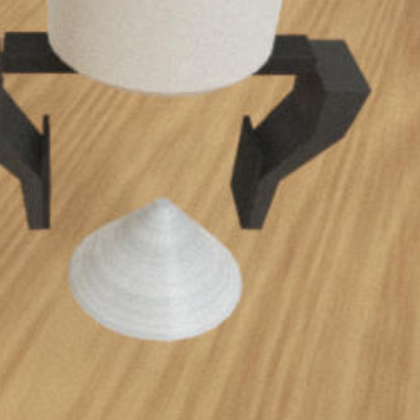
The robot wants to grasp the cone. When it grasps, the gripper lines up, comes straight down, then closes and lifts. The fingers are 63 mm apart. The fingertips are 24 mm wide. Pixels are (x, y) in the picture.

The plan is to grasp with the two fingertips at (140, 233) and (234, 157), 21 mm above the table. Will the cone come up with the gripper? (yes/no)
no
